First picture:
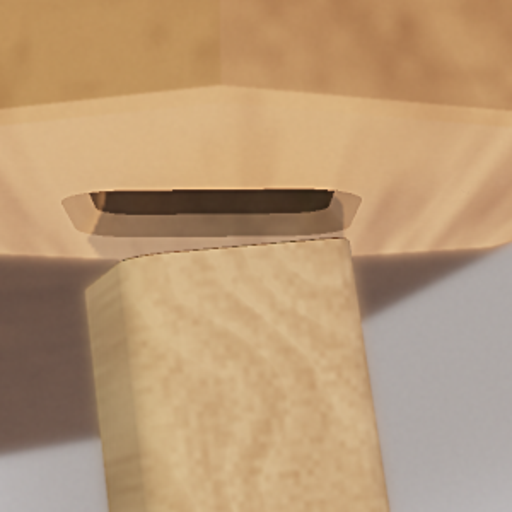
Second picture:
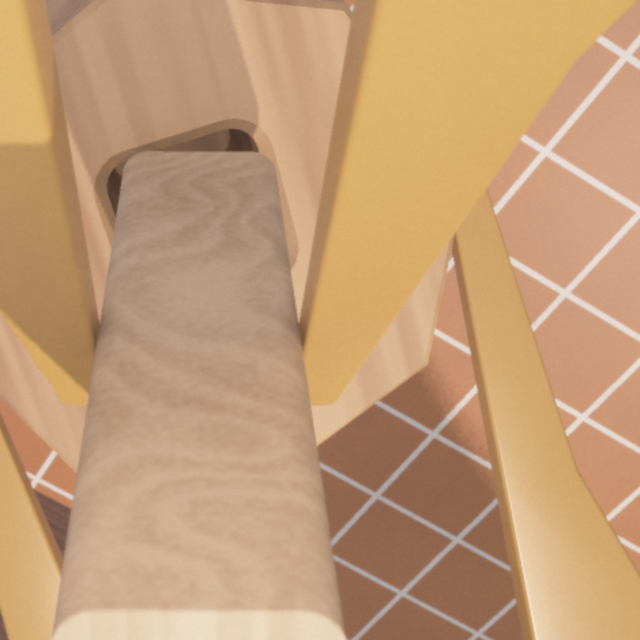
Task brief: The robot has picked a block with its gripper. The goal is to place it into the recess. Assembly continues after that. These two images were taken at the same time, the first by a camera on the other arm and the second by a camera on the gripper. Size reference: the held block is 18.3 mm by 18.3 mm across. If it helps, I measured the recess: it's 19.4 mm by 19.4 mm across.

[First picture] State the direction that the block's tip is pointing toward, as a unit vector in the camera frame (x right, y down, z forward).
[-0.13, -0.95, 0.28]
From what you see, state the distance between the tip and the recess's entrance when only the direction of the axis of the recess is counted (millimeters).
3.8 mm
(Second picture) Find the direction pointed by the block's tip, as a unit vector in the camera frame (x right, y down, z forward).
[0.00, -0.48, 0.88]
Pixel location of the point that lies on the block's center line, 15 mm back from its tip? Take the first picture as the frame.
[237, 460]
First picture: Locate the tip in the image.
[212, 265]
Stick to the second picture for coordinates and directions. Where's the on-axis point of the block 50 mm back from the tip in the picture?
[199, 432]
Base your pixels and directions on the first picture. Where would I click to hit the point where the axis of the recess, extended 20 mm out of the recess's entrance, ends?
[214, 477]
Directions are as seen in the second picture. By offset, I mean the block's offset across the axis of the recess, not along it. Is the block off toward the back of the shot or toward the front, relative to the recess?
Toward the front
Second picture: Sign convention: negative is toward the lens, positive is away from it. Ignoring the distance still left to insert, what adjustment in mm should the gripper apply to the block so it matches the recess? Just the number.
1.0
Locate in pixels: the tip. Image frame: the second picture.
[199, 224]
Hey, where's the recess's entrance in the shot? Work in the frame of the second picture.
[198, 221]
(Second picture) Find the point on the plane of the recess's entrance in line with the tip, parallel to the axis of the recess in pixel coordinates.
[196, 213]
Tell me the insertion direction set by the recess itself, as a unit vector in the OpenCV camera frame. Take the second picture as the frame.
[-0.12, -0.44, 0.89]
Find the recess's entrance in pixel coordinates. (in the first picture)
[212, 215]
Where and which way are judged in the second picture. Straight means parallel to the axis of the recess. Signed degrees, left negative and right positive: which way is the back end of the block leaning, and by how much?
-7°
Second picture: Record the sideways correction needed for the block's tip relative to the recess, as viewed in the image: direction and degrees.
Left, 7°
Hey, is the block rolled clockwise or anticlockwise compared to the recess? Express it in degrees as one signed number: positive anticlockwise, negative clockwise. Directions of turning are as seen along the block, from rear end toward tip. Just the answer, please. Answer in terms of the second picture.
-16
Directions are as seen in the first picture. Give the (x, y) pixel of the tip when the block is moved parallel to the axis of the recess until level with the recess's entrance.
[212, 217]
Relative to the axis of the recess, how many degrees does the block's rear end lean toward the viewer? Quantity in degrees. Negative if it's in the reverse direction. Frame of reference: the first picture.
0
